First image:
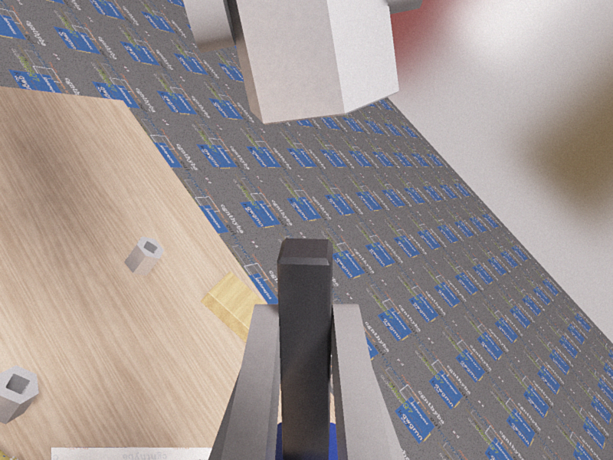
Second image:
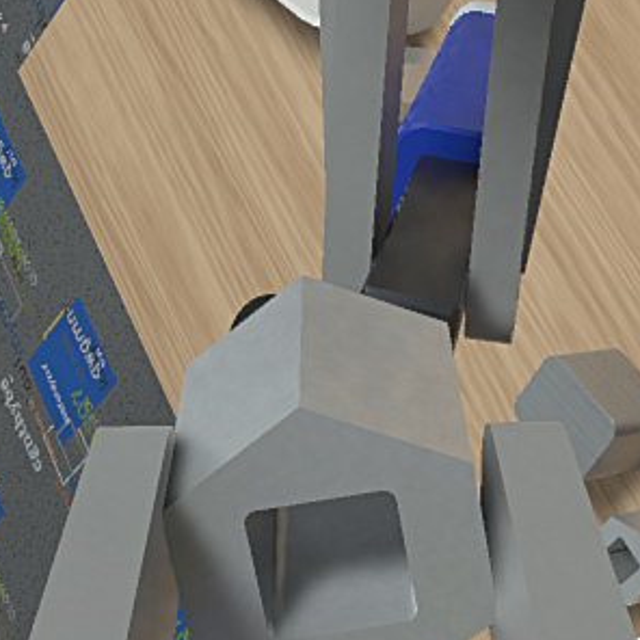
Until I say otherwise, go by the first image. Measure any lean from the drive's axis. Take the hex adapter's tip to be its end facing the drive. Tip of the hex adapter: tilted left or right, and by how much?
Right by 10°

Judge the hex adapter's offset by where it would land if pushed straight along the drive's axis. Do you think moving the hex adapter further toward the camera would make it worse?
Yes

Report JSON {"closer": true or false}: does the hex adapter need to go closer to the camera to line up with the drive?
{"closer": false}

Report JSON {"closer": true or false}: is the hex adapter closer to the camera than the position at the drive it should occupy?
{"closer": true}

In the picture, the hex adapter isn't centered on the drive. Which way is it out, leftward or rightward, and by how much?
Rightward, 2.6 mm

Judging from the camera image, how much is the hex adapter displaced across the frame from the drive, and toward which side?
2.6 mm toward the right

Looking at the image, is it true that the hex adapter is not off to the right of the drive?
No
